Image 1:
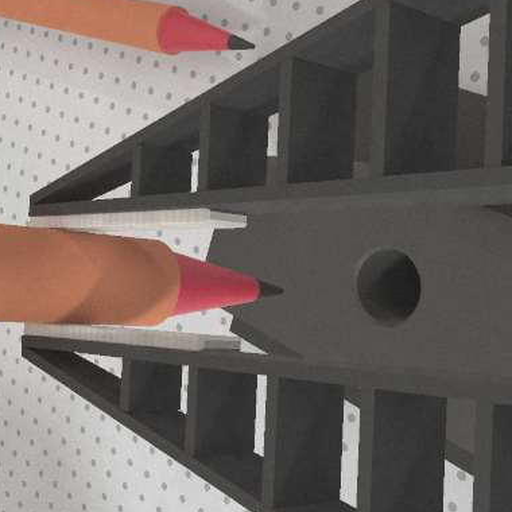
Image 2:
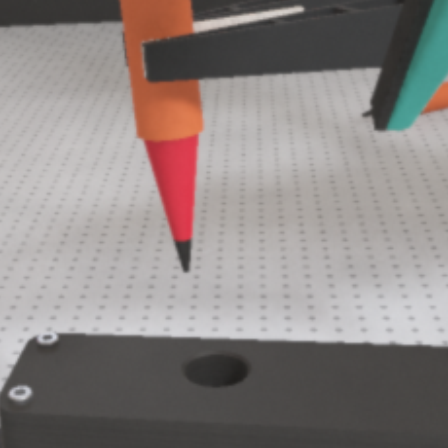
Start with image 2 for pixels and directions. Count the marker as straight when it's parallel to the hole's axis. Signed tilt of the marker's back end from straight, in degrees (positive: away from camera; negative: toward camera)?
+4°
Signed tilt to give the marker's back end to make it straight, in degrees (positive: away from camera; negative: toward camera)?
-4°
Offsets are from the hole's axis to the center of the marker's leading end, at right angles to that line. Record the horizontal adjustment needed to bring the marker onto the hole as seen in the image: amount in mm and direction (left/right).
6 mm right
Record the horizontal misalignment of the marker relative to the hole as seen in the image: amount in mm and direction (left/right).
6 mm left
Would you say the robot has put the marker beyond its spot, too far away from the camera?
No
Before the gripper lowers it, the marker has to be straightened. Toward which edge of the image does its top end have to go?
Right
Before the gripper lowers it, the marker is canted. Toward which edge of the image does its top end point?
Left
